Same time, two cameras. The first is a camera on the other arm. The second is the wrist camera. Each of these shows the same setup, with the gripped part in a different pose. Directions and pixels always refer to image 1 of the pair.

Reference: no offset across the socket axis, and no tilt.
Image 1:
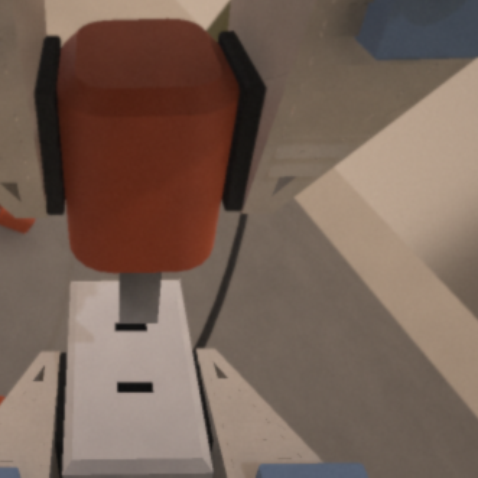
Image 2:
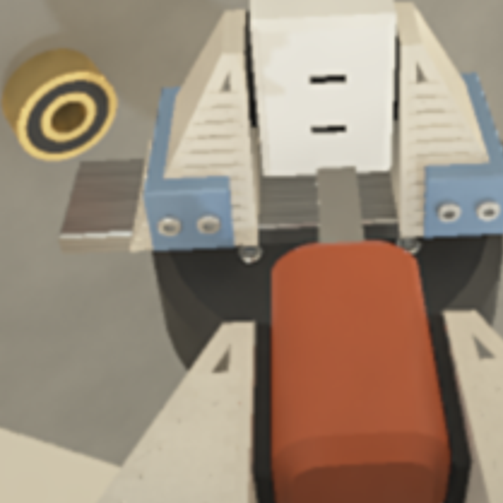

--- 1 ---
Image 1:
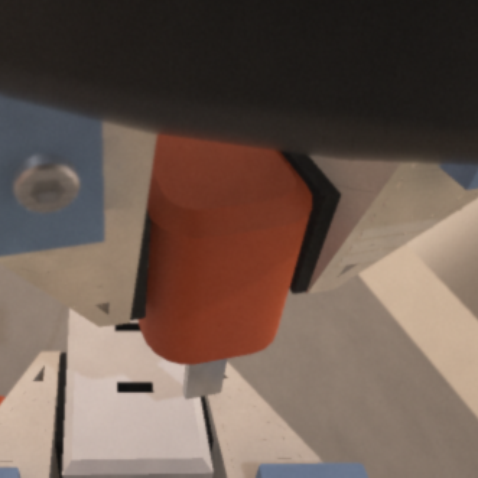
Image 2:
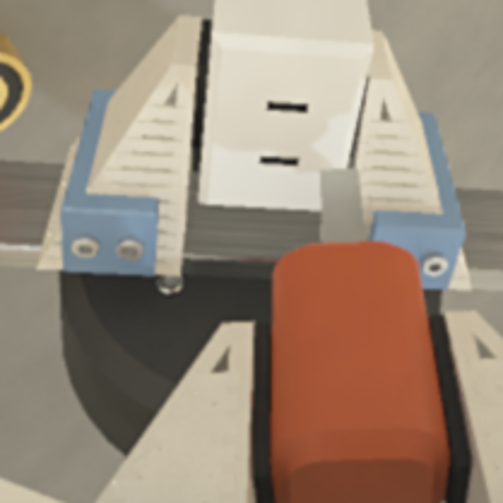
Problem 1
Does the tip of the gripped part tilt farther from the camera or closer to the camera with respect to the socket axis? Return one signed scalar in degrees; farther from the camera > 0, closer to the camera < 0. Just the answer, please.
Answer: -1
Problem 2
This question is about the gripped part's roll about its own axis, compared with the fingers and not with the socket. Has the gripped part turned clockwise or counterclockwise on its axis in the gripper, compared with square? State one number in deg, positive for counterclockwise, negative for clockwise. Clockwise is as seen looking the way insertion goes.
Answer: 0
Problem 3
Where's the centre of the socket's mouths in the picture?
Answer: (132, 355)

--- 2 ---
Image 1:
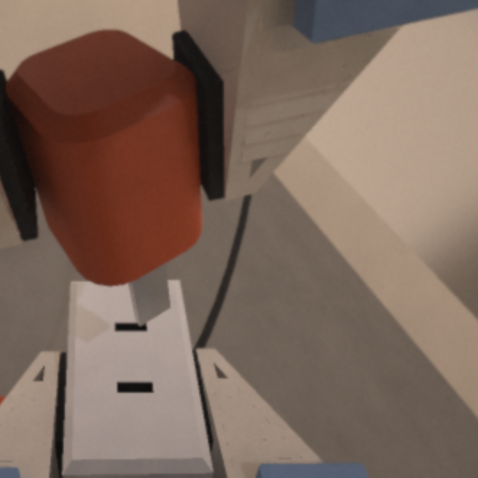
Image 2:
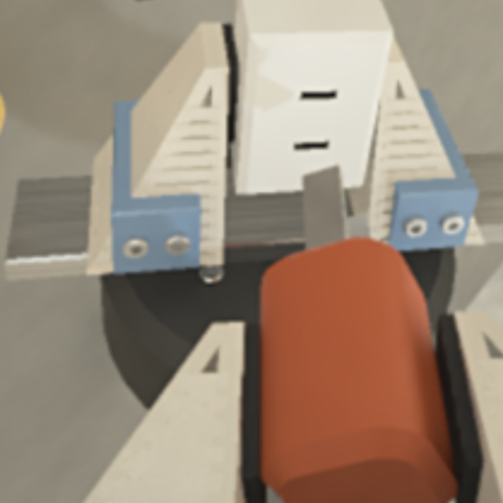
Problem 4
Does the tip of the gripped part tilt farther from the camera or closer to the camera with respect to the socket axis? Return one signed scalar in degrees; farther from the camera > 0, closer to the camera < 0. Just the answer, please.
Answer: 1
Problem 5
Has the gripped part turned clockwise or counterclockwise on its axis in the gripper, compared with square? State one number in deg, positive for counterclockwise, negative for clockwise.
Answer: 21
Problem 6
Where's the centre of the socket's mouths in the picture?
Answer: (132, 355)
